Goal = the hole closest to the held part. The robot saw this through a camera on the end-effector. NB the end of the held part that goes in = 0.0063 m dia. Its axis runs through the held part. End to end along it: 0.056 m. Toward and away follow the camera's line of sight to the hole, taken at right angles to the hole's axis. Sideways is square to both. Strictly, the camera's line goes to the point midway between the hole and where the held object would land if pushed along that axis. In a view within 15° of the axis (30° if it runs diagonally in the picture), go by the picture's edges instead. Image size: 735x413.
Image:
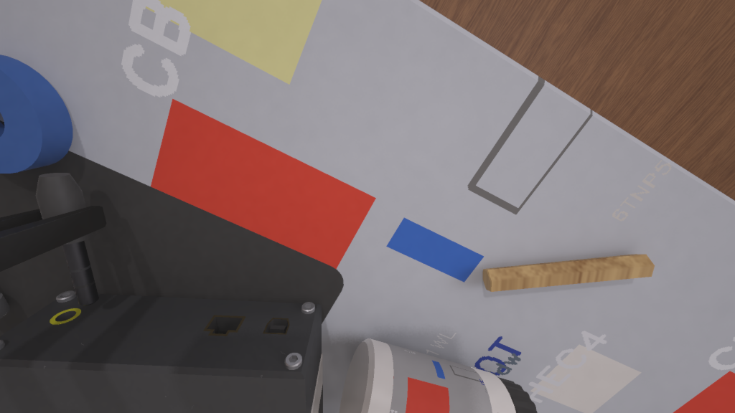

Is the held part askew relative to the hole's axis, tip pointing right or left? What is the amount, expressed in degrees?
3 degrees left
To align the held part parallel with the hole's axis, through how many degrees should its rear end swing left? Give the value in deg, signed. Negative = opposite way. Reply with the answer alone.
3
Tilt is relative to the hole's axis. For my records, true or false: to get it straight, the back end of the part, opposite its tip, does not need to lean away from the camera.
True
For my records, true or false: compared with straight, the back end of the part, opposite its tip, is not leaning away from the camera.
False
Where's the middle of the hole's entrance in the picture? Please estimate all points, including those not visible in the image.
[65, 316]
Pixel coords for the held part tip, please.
[89, 302]
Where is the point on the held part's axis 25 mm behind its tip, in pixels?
[75, 249]
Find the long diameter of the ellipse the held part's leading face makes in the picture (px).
15
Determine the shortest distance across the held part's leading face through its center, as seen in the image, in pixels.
5
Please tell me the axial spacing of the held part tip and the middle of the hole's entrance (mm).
8.0
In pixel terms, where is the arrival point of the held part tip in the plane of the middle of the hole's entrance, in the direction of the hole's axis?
[94, 317]
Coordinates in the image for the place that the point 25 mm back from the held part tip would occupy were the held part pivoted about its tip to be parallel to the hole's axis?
[70, 251]
